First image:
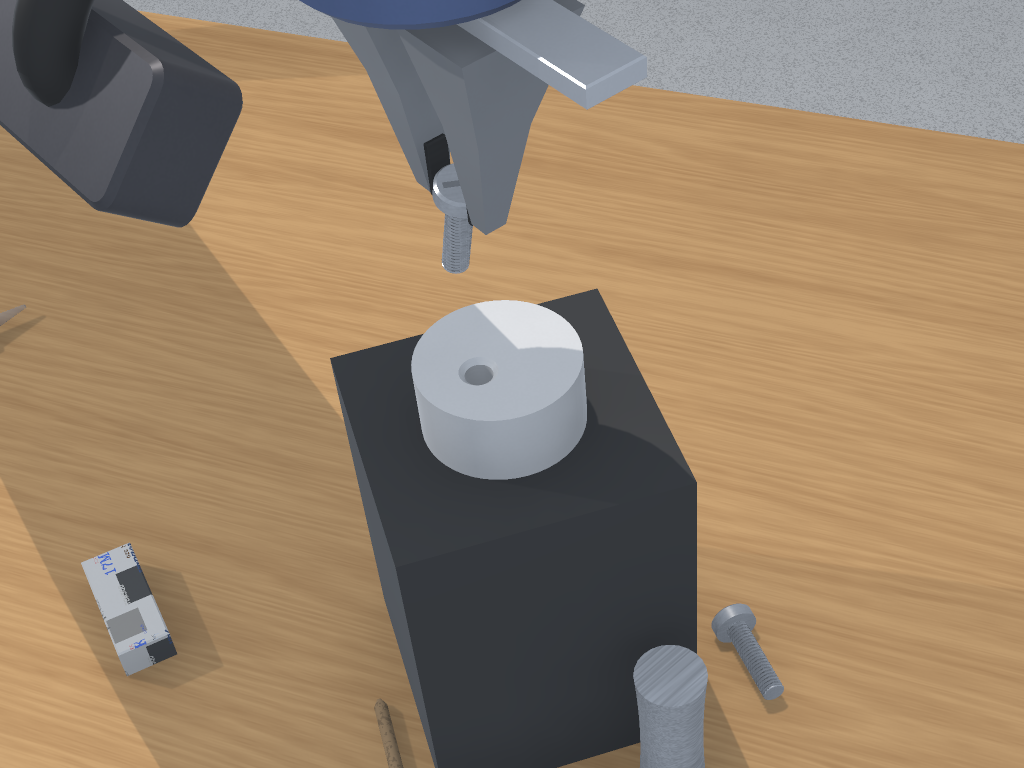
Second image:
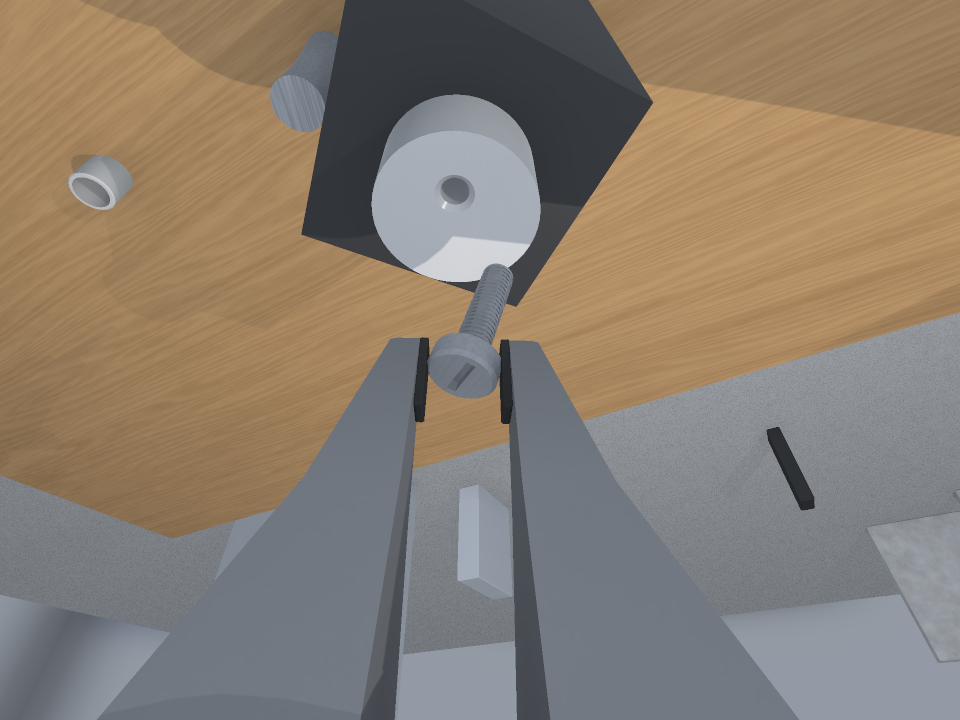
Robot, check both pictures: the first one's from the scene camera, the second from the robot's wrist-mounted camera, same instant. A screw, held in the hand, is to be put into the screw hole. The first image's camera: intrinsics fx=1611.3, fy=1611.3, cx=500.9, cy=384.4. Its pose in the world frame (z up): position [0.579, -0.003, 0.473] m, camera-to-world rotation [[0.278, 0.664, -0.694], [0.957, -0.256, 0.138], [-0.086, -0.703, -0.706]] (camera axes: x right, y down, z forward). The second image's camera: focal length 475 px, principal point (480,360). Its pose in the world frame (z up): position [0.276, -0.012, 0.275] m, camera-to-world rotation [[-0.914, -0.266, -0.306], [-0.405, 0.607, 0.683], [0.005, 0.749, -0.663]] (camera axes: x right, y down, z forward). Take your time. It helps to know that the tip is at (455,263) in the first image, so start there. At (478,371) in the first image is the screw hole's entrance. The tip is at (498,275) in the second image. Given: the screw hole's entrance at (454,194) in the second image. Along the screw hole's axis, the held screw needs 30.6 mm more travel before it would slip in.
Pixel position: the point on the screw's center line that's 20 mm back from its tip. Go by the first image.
(459,217)
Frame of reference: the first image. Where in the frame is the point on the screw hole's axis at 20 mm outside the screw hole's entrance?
(471,320)
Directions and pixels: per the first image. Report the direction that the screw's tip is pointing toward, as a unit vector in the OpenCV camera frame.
[-0.08, 0.55, 0.83]
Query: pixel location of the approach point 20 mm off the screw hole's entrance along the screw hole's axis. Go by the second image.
(452,234)
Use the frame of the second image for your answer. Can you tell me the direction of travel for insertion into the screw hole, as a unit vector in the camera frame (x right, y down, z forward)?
[0.00, -0.75, 0.66]
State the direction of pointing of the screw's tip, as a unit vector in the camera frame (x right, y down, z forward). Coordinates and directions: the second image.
[0.25, -0.72, 0.65]
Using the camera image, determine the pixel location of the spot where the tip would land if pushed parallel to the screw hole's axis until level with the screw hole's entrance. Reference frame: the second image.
(495,210)
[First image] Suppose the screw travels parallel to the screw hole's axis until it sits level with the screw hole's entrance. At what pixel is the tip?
(466,342)
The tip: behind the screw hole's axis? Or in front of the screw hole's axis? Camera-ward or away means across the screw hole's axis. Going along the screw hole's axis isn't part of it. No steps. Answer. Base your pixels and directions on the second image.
behind
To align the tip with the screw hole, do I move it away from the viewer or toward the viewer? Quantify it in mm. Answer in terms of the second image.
5.0 mm toward
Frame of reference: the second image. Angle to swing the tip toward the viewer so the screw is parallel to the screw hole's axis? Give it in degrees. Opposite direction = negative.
0
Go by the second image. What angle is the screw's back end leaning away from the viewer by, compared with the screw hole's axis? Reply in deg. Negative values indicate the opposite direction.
0
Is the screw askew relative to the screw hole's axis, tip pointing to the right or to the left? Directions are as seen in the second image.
right
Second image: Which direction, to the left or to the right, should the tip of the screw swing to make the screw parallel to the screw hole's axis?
left
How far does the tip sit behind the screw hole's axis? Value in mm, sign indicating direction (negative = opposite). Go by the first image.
12.6
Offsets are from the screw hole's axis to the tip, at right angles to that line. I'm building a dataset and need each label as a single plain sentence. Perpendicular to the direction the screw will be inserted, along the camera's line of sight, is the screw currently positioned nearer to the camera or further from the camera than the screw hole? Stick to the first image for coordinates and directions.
It is positioned further from the camera.
